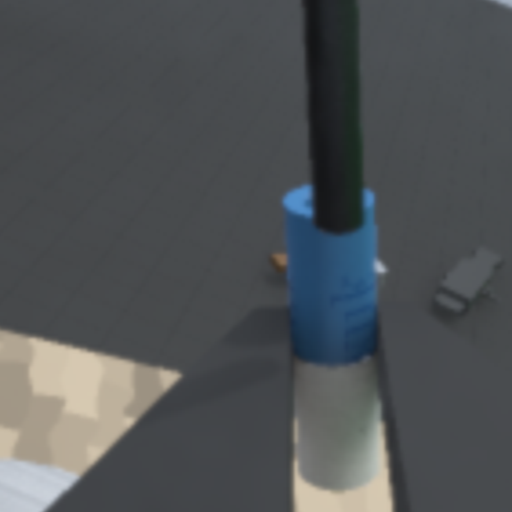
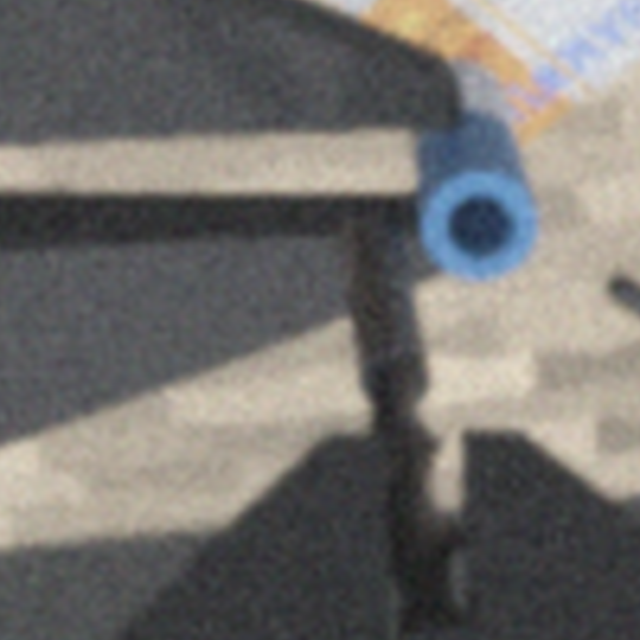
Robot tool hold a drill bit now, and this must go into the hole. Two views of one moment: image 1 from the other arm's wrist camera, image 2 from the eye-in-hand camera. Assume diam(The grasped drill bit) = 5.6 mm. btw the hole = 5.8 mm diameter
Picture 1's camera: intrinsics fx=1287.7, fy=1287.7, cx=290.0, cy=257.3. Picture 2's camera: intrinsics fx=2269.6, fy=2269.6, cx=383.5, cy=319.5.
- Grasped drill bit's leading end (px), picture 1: (339, 227)
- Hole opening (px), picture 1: (329, 199)
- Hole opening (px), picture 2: (480, 226)
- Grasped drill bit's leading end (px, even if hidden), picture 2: (370, 239)
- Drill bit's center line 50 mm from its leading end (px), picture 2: (415, 494)
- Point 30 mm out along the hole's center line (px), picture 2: (506, 362)
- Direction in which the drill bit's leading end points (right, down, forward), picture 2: [-0.07, -0.38, 0.92]
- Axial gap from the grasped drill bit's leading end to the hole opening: 0.7 mm
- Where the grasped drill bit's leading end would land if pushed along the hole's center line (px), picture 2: (370, 237)
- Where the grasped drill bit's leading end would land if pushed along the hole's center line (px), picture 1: (339, 233)

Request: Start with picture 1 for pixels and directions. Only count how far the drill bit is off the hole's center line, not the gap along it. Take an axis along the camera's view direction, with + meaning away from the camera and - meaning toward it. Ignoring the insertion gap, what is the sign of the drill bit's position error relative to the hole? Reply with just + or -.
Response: -

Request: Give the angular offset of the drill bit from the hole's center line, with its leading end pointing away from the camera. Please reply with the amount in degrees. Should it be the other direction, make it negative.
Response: -2

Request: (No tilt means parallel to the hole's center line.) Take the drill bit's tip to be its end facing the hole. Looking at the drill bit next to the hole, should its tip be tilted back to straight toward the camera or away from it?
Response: Its tip should be tilted back away from the camera.

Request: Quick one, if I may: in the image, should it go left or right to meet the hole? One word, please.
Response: left

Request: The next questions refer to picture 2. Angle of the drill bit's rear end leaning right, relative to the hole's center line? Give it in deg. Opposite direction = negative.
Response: 2

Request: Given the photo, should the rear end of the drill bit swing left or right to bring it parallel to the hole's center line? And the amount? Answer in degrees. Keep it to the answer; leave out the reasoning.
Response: Left, 2°

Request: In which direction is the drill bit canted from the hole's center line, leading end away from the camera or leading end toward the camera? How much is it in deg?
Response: 0°
